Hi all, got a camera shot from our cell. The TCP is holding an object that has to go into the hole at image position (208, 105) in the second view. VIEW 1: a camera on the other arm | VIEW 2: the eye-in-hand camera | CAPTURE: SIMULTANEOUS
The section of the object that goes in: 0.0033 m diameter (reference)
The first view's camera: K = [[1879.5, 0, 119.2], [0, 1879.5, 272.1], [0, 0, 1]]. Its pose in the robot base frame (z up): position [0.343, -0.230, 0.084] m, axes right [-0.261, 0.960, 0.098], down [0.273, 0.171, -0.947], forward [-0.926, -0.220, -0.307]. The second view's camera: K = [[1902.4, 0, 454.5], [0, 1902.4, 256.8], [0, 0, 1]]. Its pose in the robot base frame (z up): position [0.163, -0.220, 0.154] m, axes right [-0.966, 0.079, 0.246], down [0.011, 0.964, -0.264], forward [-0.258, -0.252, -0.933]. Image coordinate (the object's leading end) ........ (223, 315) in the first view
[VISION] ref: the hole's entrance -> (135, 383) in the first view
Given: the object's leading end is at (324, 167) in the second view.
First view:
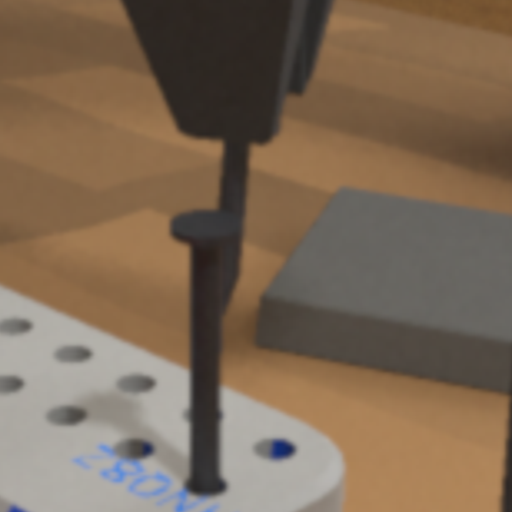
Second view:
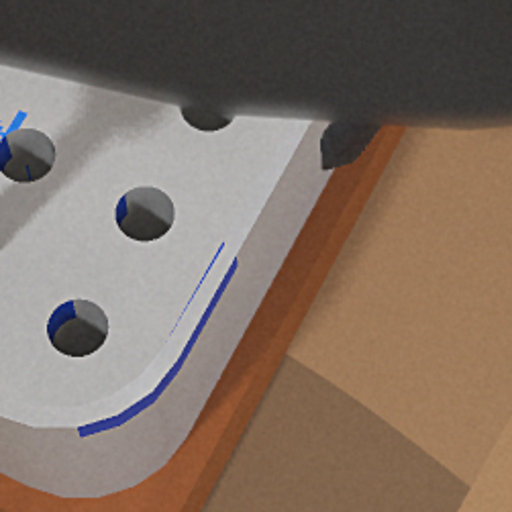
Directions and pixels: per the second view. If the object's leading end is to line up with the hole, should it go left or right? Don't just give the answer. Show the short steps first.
Leading end at (324, 167), hole at (208, 105)
Gap along the axis ≈ 5.8 mm
Pushed straight in, it lands at (321, 194)
Its miss has a component of 115.1 px right
Scale that way ≈ 12.12 px/mm
Offset = 115.1 / 12.12 = 9.5 mm
=> Left
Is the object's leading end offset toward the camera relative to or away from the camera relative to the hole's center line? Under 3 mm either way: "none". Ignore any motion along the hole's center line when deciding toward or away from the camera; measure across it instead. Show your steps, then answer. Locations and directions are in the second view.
The second view: leading end at (324, 167), hole at (208, 105)
The first view: leading end at (223, 315), hole at (135, 383)
Let g be the gap along the axis, d the offset away from the second view's camera, and s the offset to the right in the second view
s ≈ 9.5 mm
In the second view it looks -5.3 mm out along the axis: 0.41 g + 0.91 d - 0.07 s = -5.3
In the first view it looks 8.0 mm out along the axis: 0.89 g + 0.16 d + 0.44 s = 8.0
Solving: g = 5.7 mm, d = -7.6 mm
=> Toward
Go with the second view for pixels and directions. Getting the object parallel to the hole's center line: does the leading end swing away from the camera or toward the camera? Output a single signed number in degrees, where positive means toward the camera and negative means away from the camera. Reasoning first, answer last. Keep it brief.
Leading end at (324, 167)
10 mm back along its center line: (359, 119)
If it were straight, that would be at (329, 116)
The difference has a component of 1.0 px toward the camera
At about 12.24 px/mm, that's 1.0 / 12.24 = 0.1 mm
Its tail end leans asin(0.1 / 10) = 1° that way, so its leading end points away from the camera
=> 1
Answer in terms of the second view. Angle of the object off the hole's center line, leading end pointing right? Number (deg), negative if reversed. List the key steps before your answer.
Leading end at (324, 167)
10 mm back along its center line: (359, 119)
If it were straight, that would be at (329, 116)
The difference has a component of 29.7 px right
At about 13.38 px/mm, that's 29.7 / 13.38 = 2.2 mm
Its tail end leans asin(2.2 / 10) = 13° that way, so its leading end points left
=> -13
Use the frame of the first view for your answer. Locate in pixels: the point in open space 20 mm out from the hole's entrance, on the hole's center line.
(133, 226)
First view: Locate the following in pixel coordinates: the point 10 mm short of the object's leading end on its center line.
(229, 232)
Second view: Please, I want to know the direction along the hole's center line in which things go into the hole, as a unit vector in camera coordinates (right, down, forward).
[-0.10, 0.34, 0.94]
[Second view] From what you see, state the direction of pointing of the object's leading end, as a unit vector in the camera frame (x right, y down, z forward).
[-0.32, 0.32, 0.89]
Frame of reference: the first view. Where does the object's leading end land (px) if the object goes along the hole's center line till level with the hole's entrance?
(222, 358)
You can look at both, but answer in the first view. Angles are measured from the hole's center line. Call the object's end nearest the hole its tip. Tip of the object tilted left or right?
Left
